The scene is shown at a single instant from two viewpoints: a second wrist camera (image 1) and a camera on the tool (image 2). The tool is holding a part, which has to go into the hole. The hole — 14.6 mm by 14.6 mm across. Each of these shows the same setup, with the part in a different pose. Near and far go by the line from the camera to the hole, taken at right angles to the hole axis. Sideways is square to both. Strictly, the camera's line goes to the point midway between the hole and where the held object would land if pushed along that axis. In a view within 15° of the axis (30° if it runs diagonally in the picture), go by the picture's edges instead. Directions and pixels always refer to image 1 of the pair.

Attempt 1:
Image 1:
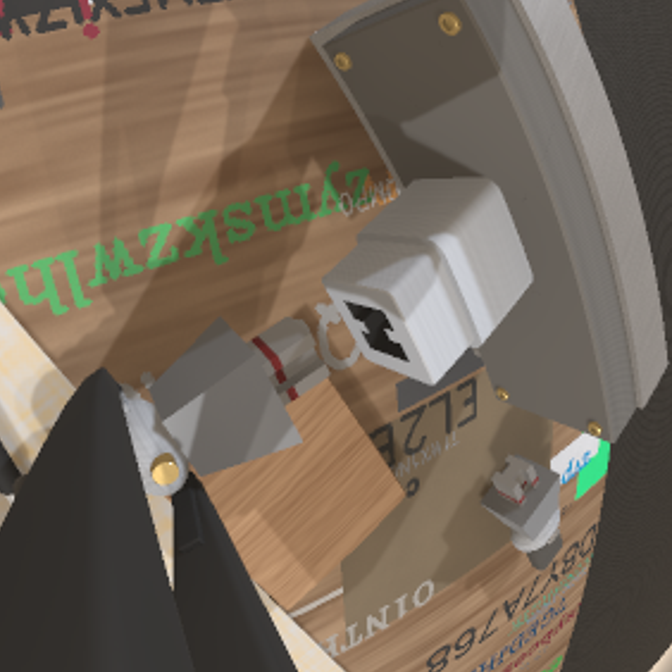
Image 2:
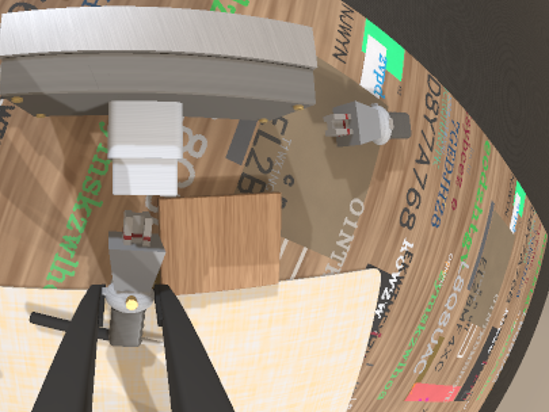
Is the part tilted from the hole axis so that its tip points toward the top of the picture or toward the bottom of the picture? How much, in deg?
Down, 8.4°

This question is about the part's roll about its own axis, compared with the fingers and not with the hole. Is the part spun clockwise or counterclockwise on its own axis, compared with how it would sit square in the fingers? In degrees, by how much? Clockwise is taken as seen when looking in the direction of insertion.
Clockwise, 2.7°

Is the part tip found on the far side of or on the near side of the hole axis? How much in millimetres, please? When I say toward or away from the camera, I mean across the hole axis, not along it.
Far side, 10.1 mm

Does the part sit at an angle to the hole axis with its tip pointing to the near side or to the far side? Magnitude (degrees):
Near side, 5.2°

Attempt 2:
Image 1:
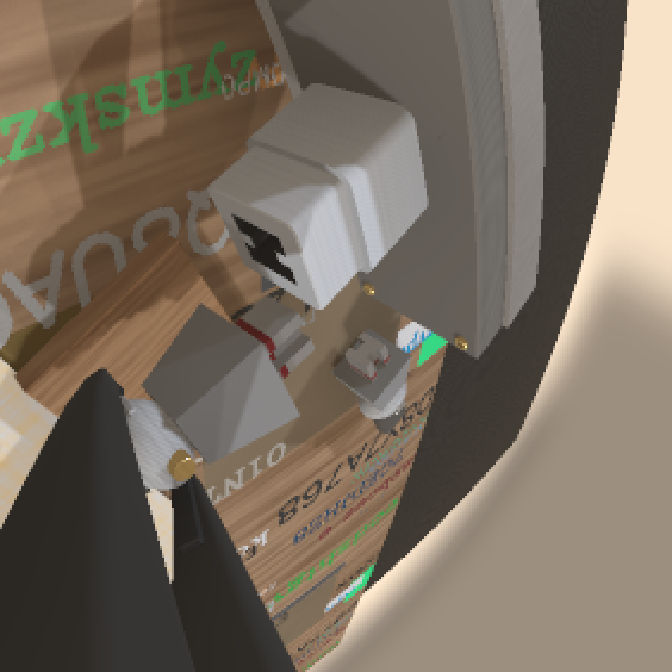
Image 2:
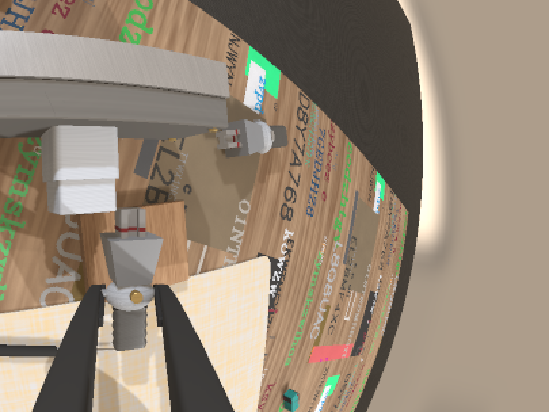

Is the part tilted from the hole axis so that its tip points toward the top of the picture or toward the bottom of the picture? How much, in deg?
Down, 2.4°

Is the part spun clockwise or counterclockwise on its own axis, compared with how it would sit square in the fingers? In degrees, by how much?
Clockwise, 15.4°

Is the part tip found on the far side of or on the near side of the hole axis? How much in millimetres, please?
Far side, 21.2 mm

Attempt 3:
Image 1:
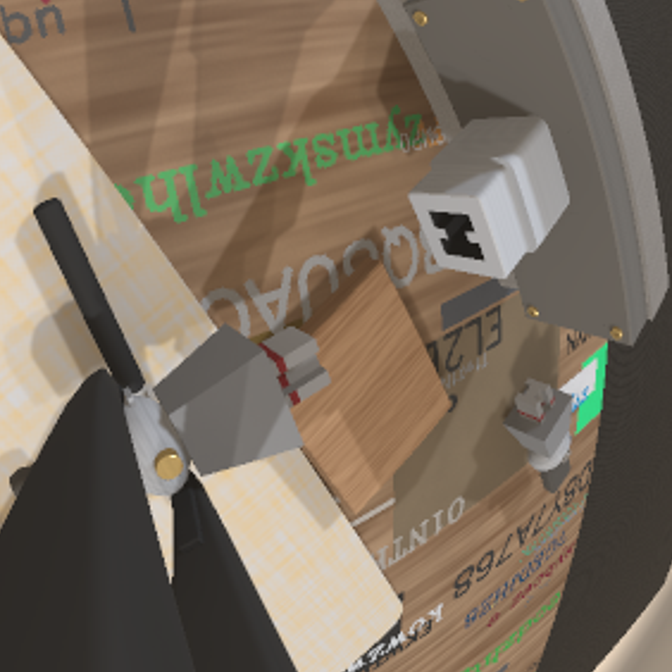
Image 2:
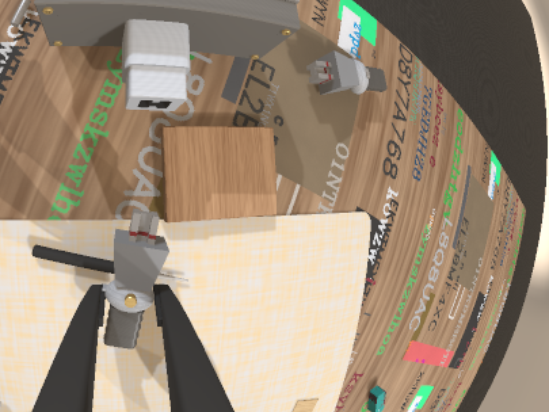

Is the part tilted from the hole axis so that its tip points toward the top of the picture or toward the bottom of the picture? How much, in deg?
Down, 11.3°

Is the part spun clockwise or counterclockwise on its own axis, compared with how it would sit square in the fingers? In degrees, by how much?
Counterclockwise, 0.6°

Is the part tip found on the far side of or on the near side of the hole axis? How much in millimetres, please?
Far side, 3.0 mm

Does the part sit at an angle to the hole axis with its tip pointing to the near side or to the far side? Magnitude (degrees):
Near side, 0.3°

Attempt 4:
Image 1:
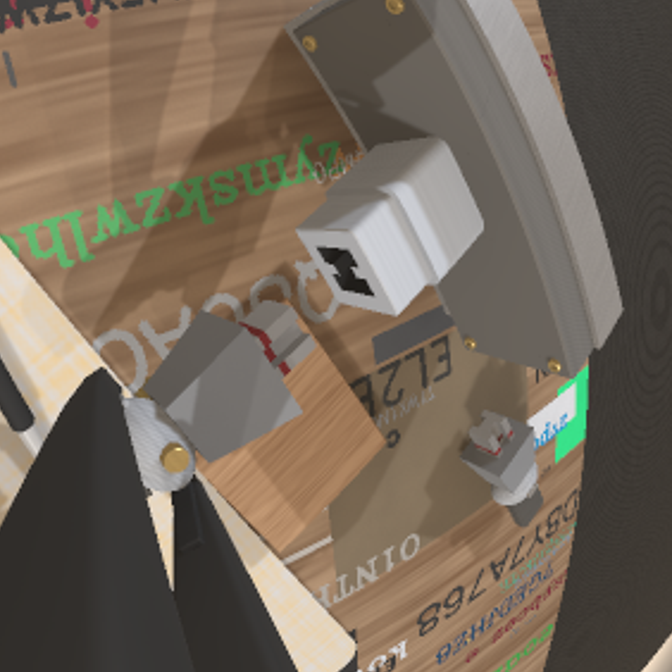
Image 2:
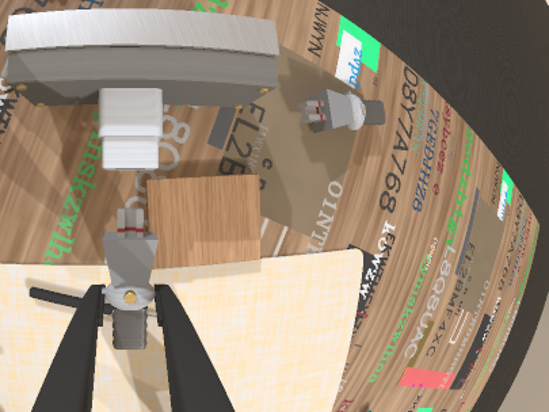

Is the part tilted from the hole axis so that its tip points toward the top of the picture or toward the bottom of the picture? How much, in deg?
0.0°

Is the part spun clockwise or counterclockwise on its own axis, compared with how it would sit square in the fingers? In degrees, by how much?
0.0°

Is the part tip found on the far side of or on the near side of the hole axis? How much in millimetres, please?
0.0 mm

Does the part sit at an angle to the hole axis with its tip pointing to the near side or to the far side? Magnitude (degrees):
0.0°

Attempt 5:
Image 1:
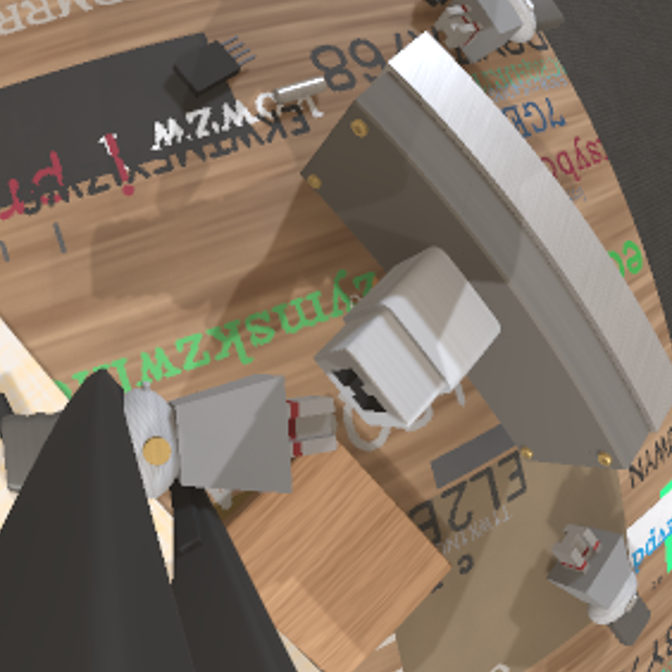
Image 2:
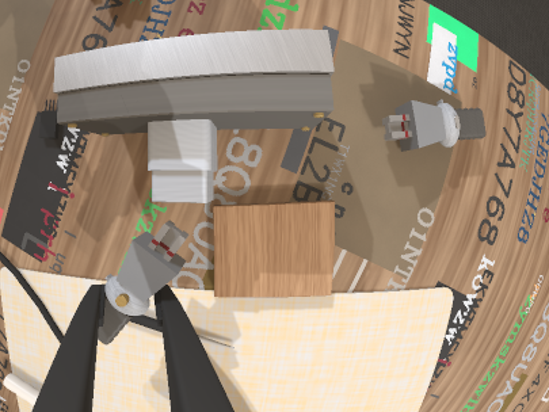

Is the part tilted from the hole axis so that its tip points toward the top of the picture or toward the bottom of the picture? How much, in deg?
Down, 33.1°

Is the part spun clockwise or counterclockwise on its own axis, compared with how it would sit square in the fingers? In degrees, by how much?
Counterclockwise, 23.0°

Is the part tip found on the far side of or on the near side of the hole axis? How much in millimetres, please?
Near side, 6.6 mm
